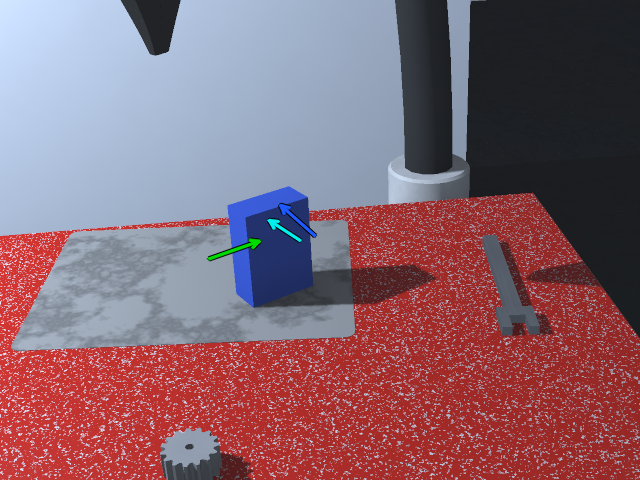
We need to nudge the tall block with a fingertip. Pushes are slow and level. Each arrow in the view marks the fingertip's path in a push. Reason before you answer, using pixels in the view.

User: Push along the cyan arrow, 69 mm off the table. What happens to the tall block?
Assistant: Center of mass: (271, 246)
Path: (299, 240) to (269, 220)
The push is 69 mm up, and the edge of the base is 15 mm past the center of mass.
Tipping takes table friction over about 0.2, and most tables have more.
Answer: It starts to tip over.
